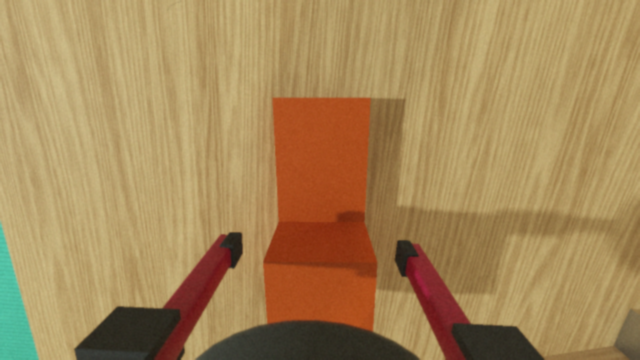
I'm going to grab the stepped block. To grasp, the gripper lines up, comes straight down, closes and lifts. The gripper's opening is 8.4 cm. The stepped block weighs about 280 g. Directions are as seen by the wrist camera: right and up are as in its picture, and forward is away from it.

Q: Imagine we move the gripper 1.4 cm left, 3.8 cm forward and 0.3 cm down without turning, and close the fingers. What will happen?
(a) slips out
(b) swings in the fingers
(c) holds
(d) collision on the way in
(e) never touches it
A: d
